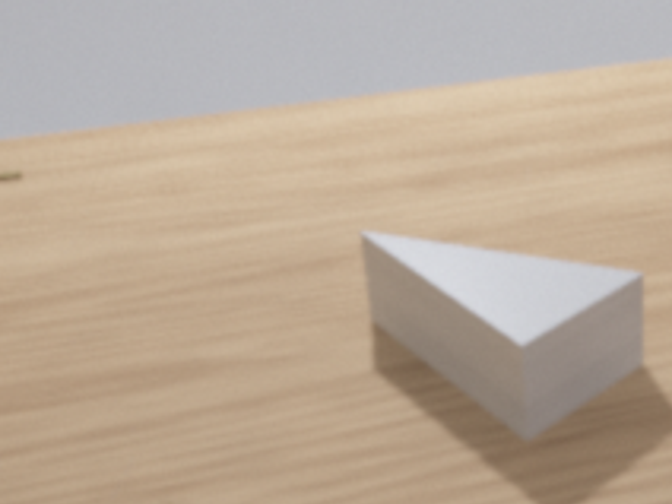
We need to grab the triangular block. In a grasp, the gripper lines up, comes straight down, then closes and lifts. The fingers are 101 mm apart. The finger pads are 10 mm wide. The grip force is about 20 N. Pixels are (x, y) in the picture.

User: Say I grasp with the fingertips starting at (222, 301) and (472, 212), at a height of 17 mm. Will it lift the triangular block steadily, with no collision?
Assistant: No.
